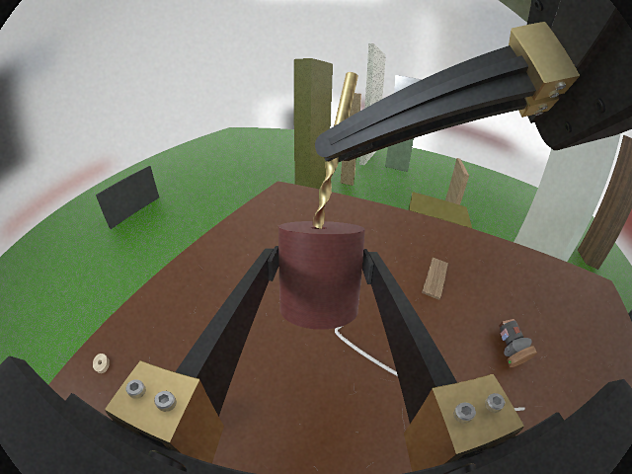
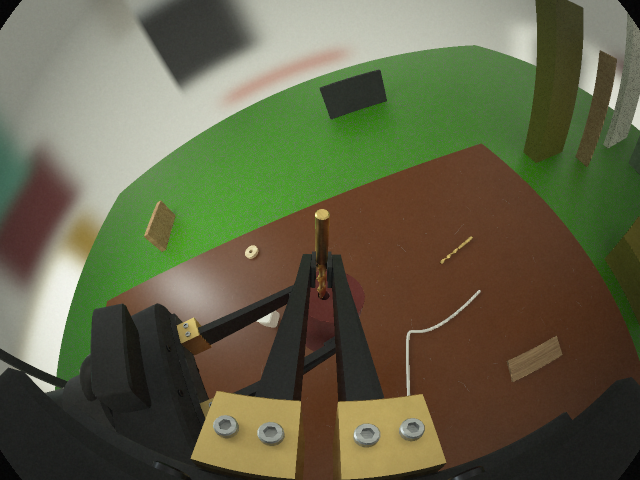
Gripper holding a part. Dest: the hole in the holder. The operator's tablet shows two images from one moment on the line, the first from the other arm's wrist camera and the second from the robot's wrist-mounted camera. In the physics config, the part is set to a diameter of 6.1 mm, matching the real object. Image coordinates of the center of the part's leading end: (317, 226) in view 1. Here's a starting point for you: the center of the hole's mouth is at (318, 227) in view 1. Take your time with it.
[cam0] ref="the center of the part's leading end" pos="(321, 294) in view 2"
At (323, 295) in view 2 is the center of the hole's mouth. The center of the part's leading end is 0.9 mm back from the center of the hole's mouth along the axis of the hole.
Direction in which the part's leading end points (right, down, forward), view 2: [0.00, 0.60, 0.80]
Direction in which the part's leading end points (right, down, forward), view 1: [-0.21, 0.91, 0.36]
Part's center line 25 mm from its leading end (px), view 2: (321, 277)
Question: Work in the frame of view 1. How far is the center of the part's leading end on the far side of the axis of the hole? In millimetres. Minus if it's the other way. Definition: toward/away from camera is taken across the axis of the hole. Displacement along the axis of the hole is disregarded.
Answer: -2
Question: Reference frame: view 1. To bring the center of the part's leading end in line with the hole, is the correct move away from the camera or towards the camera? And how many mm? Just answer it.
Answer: 2 mm away
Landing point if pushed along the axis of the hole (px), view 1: (317, 228)
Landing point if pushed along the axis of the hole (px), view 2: (321, 295)
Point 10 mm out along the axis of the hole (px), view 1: (319, 208)
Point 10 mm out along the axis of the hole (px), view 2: (324, 285)
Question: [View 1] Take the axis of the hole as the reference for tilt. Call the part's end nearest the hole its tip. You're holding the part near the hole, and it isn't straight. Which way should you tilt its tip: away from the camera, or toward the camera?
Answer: toward
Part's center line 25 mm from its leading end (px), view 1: (328, 179)
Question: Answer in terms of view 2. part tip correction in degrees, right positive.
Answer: -2
